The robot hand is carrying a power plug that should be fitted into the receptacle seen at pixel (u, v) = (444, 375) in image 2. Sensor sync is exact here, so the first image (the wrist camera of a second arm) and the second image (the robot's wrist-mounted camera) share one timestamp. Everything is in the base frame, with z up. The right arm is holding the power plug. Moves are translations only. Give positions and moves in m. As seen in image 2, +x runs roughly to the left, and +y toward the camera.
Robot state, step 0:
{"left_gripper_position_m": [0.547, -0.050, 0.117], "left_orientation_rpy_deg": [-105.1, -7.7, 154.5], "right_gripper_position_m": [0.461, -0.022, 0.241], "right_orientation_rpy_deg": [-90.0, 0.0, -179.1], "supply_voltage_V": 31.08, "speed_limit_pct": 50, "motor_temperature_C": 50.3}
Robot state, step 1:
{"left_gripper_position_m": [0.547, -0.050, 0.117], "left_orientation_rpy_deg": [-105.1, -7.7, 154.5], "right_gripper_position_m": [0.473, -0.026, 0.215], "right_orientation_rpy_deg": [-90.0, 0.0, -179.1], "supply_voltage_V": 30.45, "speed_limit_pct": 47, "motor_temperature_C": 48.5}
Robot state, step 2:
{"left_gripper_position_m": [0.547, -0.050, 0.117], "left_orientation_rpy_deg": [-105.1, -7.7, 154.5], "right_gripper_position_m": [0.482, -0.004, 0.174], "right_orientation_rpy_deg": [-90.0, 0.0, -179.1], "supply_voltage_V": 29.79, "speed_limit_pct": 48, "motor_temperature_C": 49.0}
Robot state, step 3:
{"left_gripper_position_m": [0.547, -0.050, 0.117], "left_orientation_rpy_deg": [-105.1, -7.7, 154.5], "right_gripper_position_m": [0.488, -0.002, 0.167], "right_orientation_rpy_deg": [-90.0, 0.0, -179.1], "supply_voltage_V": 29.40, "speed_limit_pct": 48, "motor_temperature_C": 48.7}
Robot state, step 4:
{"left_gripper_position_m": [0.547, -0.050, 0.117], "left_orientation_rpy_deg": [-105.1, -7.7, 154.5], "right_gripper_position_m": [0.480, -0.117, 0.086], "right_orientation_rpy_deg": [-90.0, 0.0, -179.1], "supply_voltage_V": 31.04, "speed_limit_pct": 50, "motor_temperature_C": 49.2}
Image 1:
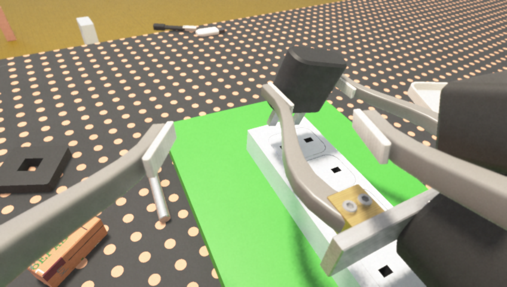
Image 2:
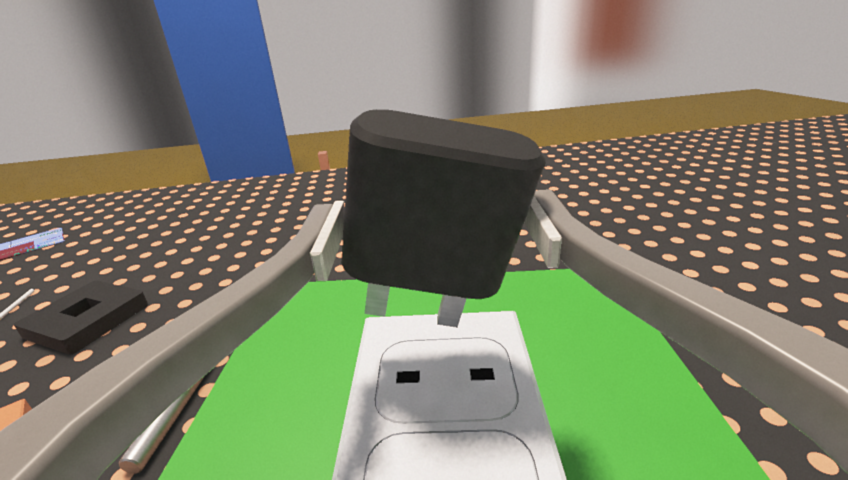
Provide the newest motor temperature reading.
49.2 C
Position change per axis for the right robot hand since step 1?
[0.007, -0.091, -0.129]
